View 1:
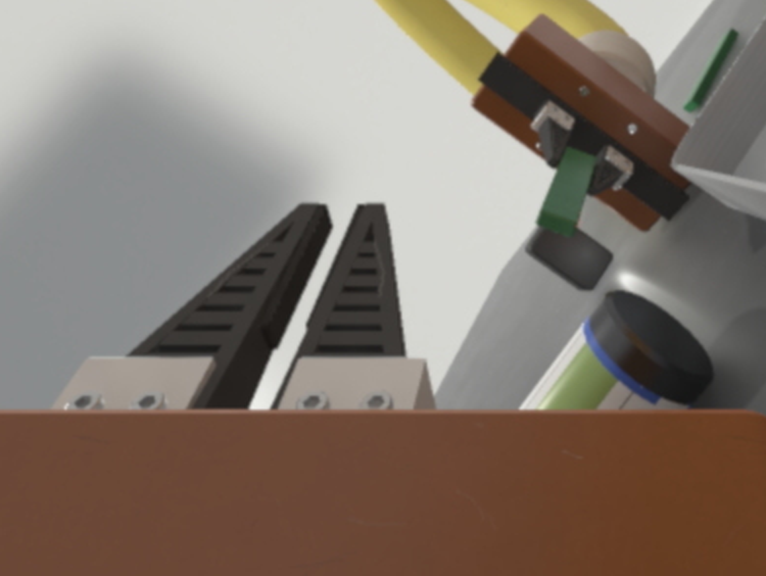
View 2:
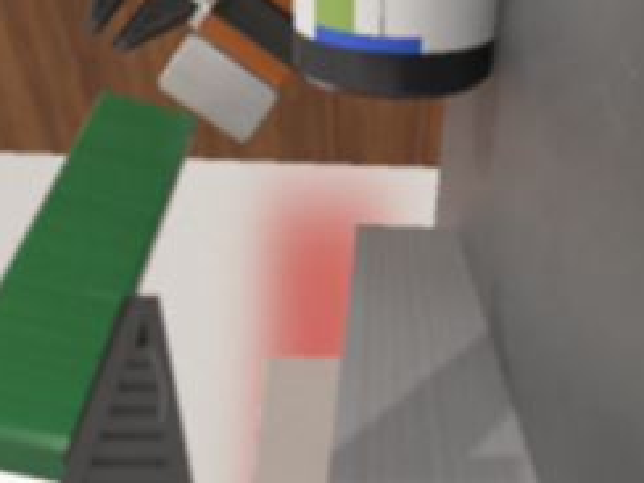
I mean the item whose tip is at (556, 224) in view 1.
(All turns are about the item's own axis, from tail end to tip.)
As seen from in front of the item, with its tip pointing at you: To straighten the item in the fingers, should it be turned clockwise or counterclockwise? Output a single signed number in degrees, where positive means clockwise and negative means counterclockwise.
17

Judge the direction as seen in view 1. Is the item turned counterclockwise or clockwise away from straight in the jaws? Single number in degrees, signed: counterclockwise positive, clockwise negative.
17

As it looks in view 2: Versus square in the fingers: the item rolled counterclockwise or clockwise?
clockwise

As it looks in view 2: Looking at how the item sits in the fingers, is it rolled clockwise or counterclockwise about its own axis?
clockwise
